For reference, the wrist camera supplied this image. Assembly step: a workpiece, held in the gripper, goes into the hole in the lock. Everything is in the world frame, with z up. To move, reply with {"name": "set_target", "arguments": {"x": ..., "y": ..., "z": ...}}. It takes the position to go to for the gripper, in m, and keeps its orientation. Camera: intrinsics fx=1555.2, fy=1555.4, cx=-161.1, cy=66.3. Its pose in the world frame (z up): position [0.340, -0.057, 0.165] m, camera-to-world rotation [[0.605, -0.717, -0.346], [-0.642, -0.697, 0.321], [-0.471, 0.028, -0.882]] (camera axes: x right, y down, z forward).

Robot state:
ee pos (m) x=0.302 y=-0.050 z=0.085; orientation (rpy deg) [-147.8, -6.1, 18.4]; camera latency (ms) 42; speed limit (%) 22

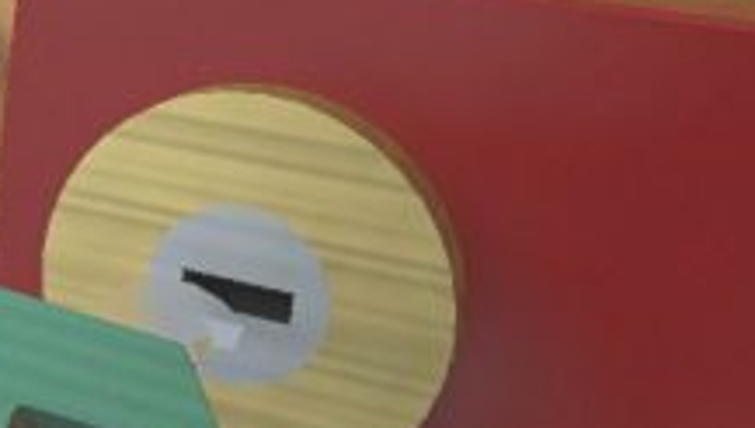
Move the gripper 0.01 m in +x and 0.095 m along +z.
{"name": "set_target", "arguments": {"x": 0.312, "y": -0.050, "z": 0.180}}
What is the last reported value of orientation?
[-147.8, -6.1, 18.4]
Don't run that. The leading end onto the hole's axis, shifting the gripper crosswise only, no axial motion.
{"name": "set_target", "arguments": {"x": 0.303, "y": -0.051, "z": 0.085}}
